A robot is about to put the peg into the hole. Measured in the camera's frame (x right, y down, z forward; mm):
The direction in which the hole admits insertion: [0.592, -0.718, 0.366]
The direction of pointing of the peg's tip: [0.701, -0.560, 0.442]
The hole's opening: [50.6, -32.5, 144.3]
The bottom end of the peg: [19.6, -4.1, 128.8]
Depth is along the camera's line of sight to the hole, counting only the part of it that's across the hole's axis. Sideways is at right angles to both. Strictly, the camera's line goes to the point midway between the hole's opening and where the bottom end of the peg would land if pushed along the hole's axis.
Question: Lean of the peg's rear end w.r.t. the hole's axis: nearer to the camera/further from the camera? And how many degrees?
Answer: nearer, 7 deg

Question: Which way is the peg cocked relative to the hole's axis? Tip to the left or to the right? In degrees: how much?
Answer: right, 10 deg

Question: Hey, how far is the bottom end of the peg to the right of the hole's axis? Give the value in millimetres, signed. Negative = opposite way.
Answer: -5.9
